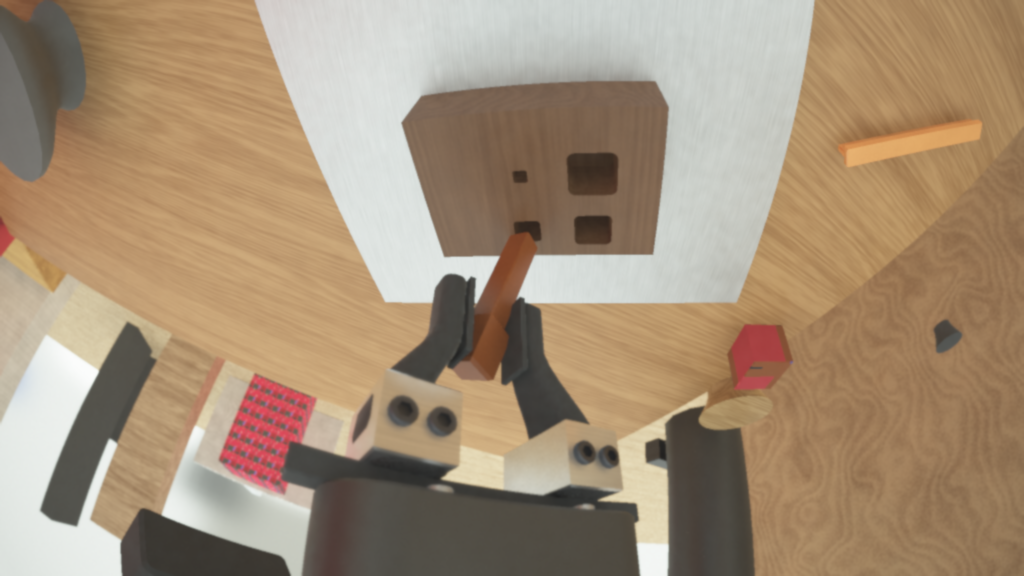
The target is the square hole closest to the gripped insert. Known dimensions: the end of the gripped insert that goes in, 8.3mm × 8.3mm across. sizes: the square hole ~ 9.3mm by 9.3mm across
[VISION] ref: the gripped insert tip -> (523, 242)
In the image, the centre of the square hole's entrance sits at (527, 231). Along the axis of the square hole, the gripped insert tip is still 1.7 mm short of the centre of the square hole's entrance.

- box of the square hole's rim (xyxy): [512, 220, 542, 241]
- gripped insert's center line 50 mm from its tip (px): (470, 360)
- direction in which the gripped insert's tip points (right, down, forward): [0.32, -0.73, 0.61]
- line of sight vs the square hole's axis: 41°
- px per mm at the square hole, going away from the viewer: 2.2
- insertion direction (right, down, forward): [0.11, -0.74, 0.66]
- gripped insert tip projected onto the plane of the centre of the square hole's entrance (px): (523, 239)
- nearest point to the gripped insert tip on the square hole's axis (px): (527, 234)
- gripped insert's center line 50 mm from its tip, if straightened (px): (506, 364)
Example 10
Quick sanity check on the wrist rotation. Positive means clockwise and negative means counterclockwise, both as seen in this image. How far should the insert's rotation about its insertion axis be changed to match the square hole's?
21°
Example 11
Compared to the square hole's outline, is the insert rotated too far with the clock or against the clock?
against
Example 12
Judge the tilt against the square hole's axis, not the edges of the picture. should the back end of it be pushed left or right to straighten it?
right
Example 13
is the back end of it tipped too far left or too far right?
left
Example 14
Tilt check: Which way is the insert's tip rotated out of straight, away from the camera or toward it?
The tip is rotated 3° toward the camera.
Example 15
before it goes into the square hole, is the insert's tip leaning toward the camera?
yes
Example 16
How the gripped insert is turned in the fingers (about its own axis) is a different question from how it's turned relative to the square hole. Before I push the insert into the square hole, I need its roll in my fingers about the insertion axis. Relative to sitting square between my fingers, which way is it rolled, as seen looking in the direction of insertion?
Clockwise
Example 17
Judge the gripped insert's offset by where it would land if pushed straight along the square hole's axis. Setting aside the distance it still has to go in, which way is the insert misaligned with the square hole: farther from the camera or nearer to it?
Farther
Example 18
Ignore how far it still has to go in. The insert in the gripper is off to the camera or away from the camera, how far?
Away from the camera, 4.0 mm.
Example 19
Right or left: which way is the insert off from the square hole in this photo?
It's off to the left.
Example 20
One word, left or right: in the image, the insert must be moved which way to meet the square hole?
right
